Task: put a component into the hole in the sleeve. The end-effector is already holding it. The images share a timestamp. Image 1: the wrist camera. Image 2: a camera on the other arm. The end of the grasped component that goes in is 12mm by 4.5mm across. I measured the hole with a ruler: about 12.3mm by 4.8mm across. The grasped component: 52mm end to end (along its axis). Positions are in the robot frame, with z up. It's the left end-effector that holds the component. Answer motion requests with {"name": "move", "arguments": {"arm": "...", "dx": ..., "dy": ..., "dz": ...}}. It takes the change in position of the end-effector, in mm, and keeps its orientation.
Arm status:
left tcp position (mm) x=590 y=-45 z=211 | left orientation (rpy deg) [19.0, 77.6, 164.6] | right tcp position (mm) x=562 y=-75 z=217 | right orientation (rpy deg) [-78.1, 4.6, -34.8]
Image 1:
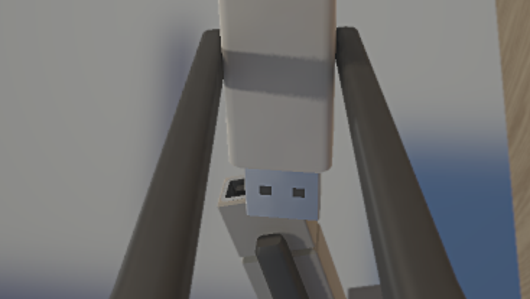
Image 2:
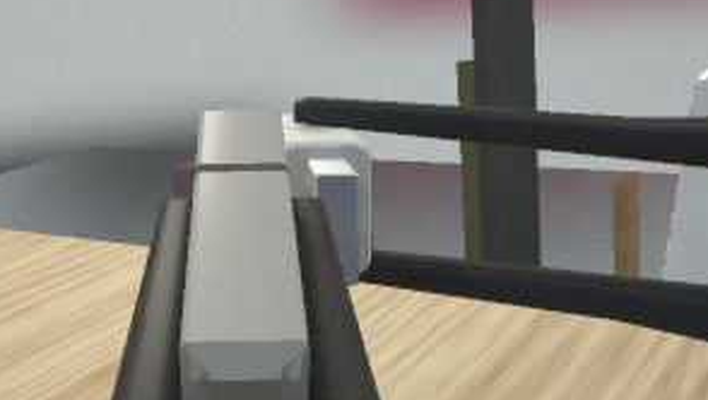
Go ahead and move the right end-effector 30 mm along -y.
{"name": "move", "arguments": {"arm": "right", "dx": 0, "dy": -30, "dz": 0}}
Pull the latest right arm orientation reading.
[-78.1, 4.6, -34.8]
